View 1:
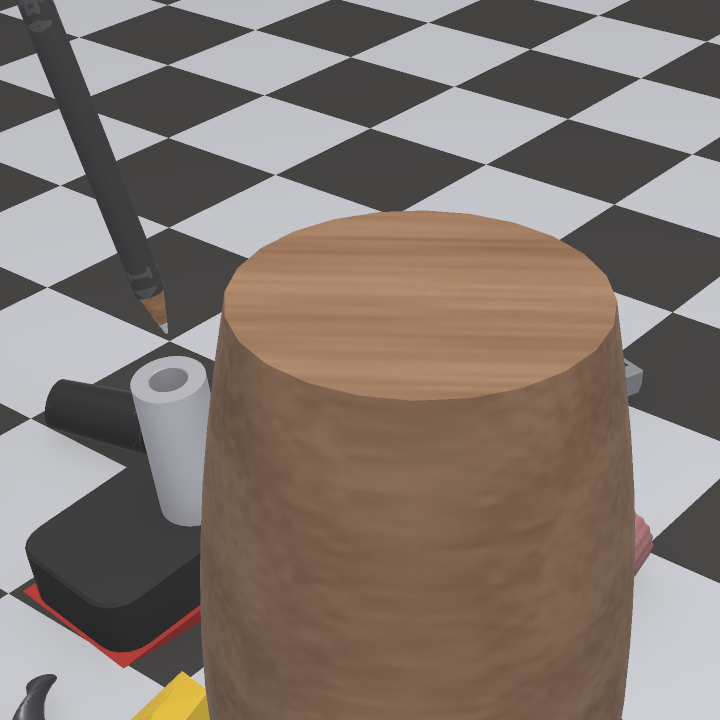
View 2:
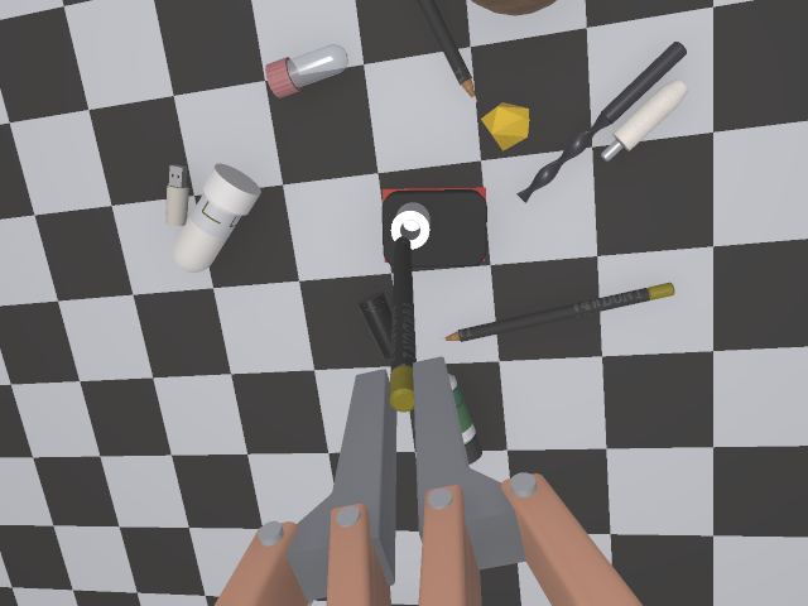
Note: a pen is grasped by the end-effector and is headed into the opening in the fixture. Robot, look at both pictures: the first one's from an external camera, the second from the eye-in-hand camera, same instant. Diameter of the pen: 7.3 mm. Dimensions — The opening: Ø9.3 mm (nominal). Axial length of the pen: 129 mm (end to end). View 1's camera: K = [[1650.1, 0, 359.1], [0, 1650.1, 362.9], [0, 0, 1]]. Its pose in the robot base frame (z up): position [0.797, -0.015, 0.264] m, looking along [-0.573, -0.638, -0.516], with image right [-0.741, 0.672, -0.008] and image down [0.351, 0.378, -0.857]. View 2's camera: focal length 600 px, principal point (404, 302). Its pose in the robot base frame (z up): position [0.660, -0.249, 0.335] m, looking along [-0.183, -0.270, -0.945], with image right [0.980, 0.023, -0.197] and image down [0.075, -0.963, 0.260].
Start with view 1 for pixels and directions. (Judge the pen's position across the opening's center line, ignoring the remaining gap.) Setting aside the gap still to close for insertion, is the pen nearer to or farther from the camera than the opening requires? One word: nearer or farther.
farther

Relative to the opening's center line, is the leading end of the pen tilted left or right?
right

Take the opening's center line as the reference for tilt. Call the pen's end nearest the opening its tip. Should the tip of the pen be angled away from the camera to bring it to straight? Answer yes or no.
yes

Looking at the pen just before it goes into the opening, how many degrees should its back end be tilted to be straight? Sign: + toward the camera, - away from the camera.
+7°

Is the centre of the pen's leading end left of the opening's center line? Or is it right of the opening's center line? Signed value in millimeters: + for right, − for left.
2.1

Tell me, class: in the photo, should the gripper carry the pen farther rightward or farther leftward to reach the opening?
It should carry it farther leftward.
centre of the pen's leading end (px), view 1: (166, 332)
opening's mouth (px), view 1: (168, 379)
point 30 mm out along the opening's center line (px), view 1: (143, 274)
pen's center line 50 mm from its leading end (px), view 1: (90, 142)
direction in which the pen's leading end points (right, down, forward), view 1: [0.27, 0.82, 0.51]
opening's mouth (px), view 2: (410, 230)
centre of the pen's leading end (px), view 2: (402, 236)
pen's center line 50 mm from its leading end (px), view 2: (402, 279)
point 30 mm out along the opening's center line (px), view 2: (407, 240)
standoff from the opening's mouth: 11.4 mm
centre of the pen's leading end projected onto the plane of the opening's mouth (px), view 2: (403, 232)
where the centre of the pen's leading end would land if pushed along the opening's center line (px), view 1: (175, 371)

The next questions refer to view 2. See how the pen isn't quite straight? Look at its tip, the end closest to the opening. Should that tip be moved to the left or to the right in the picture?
Right

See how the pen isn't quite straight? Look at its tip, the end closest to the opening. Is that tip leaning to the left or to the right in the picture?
Left

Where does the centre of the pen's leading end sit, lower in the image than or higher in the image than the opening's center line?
lower

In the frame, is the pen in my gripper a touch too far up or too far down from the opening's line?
down
